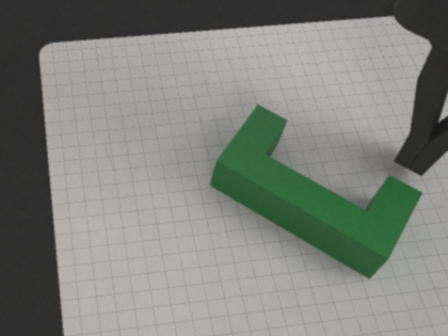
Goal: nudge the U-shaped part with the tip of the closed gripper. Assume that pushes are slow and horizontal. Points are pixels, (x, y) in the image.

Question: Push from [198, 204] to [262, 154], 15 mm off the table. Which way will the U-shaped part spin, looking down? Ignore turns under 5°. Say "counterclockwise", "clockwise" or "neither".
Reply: clockwise
